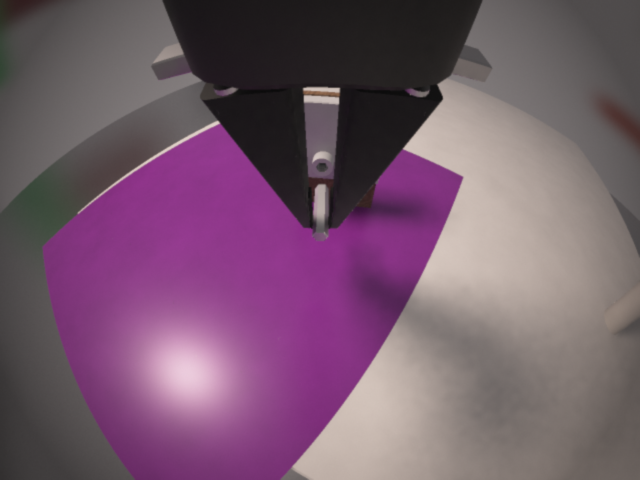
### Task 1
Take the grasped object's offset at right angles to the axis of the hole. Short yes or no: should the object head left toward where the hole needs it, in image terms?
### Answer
Yes
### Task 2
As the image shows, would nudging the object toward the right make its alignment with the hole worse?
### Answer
Yes
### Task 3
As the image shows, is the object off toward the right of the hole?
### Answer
Yes
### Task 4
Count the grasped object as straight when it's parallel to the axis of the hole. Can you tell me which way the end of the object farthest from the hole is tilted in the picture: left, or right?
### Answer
Right
